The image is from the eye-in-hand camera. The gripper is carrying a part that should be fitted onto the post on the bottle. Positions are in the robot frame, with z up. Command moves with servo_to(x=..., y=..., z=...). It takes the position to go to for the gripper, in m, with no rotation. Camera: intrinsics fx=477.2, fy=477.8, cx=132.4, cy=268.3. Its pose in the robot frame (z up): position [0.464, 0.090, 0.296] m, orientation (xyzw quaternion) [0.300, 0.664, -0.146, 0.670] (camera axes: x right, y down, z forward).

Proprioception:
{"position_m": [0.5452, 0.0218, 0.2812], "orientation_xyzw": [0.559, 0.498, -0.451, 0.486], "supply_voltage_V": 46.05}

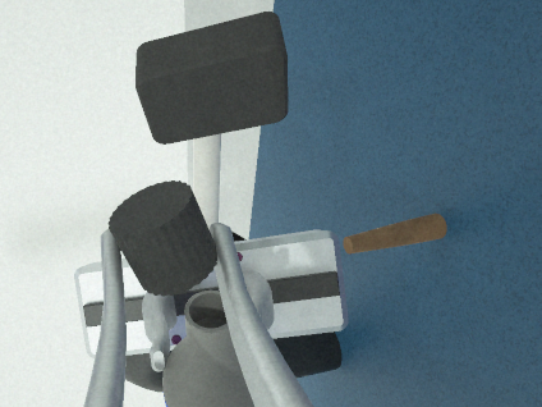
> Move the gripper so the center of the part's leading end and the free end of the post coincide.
servo_to(x=0.5624, y=0.0245, z=0.2737)
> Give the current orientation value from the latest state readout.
[0.559, 0.498, -0.451, 0.486]
